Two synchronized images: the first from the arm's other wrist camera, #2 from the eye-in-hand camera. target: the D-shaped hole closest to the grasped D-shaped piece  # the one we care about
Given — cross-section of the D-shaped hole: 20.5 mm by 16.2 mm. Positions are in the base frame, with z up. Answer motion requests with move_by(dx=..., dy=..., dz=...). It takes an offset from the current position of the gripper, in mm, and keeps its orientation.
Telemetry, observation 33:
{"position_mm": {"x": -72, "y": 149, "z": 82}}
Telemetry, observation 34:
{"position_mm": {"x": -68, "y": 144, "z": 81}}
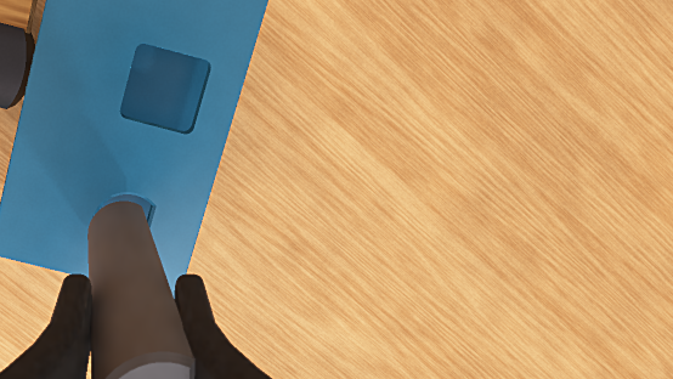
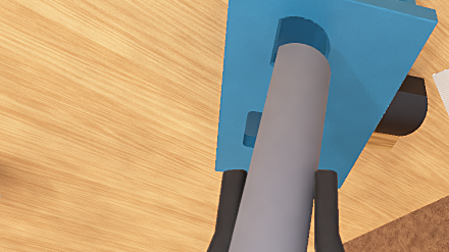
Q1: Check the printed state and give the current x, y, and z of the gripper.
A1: {"x": -68, "y": 144, "z": 81}
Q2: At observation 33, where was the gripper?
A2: {"x": -72, "y": 149, "z": 82}
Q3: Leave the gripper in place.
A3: move_by(dx=0, dy=0, dz=0)
